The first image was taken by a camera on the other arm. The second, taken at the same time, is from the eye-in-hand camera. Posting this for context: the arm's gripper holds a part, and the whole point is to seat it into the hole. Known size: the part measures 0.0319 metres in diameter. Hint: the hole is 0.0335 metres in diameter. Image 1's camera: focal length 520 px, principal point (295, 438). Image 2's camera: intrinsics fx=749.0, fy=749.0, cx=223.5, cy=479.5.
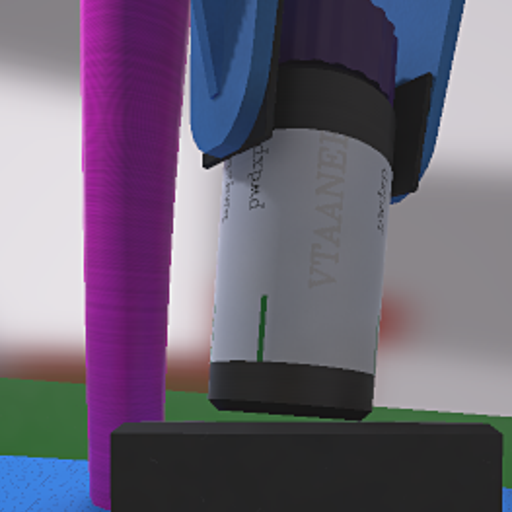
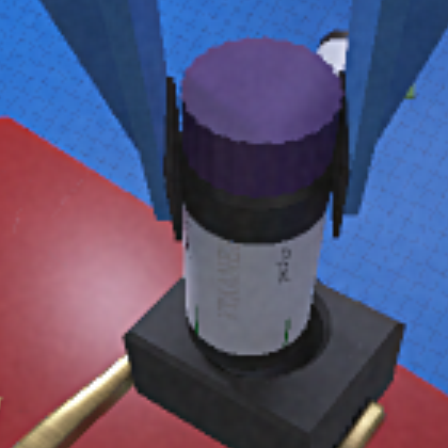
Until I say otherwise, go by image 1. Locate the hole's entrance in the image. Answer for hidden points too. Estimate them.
(302, 421)

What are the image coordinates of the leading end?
(289, 415)

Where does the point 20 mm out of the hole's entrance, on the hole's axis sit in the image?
(302, 322)

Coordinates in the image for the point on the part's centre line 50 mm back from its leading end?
(309, 155)

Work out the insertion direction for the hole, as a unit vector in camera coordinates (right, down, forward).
[0.00, 1.00, 0.04]

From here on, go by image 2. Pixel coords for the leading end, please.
(246, 326)

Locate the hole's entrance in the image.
(262, 324)

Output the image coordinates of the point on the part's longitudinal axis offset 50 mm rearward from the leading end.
(256, 175)

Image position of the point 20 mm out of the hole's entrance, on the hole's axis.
(262, 270)

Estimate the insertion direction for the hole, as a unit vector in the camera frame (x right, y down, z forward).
[0.05, 0.49, 0.87]

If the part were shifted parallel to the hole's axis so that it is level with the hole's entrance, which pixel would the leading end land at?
(246, 329)

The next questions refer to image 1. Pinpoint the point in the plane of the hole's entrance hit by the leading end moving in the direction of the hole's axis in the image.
(289, 421)

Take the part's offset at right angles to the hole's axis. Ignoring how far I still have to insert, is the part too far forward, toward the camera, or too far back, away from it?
It's too far forward.

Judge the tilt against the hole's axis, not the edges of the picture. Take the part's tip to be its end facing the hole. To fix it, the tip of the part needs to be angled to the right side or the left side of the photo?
It needs to be angled to the right side.

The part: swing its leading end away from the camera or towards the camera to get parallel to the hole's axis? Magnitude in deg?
0°

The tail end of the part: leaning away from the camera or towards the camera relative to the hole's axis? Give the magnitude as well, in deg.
0°
